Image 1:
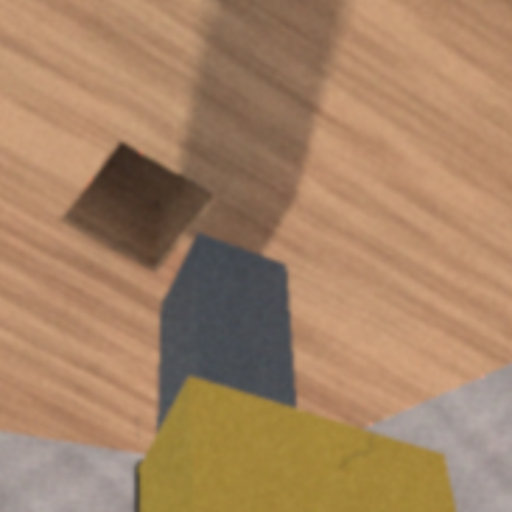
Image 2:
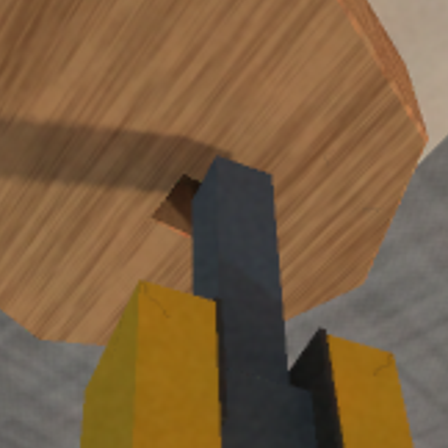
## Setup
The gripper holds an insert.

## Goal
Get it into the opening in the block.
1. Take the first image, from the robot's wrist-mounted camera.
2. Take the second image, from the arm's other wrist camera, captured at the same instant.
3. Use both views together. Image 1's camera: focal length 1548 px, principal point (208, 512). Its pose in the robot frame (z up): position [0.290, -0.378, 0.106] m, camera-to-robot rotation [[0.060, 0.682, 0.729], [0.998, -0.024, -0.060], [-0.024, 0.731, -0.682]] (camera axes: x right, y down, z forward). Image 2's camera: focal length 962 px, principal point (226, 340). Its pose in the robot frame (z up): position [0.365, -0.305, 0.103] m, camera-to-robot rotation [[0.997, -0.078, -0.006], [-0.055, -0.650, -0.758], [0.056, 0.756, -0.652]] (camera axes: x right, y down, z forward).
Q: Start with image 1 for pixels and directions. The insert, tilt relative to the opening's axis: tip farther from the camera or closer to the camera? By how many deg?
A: farther, 2°
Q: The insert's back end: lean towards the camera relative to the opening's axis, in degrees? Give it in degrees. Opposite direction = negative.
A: 2
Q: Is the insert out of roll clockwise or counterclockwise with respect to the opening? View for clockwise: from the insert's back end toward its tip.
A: counterclockwise
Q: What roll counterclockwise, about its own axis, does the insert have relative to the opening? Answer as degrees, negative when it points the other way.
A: 11
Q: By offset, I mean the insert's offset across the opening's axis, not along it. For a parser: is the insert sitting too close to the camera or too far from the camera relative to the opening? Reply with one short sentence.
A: It is too far from the camera.
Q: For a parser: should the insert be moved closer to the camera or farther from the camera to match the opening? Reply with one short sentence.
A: It should be moved closer to the camera.
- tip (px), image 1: (222, 284)
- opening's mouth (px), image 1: (138, 208)
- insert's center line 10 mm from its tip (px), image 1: (224, 366)
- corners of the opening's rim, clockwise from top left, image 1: (120, 143), (214, 197), (154, 269), (63, 219)
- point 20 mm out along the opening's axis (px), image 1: (122, 381)
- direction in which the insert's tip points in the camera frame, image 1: [-0.01, -0.71, 0.71]
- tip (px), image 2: (231, 187)
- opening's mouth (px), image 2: (194, 210)
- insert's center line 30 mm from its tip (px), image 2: (238, 369)
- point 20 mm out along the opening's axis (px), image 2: (200, 323)
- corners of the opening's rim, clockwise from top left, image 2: (184, 176), (239, 202), (203, 243), (150, 218)
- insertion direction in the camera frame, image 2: [-0.06, -0.76, 0.65]
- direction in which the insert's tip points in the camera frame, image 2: [-0.02, -0.74, 0.67]
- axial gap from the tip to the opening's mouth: 3 mm
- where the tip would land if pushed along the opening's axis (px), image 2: (230, 169)
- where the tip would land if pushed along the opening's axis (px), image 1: (223, 257)
